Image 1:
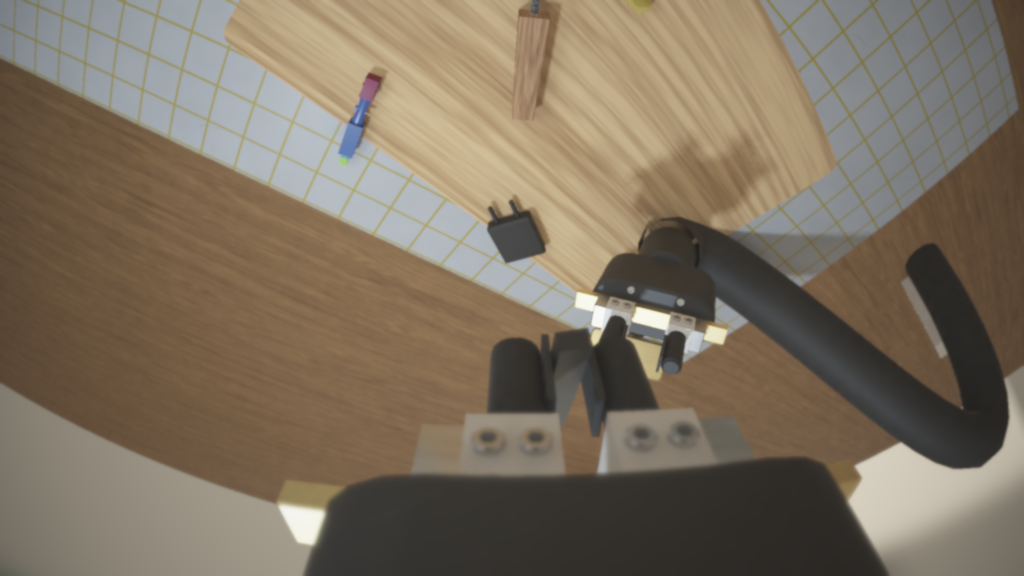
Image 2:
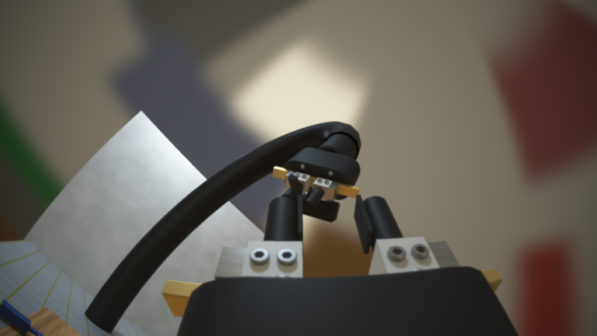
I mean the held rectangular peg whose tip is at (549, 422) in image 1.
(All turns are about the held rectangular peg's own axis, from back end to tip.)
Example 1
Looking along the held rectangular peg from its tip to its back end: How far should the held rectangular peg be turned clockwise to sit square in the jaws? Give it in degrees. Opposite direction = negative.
-10
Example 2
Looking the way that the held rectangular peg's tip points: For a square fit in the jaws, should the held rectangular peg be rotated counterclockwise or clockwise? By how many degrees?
10 degrees clockwise
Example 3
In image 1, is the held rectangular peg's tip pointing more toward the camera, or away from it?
away
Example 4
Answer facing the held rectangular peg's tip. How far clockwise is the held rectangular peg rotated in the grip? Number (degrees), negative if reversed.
10
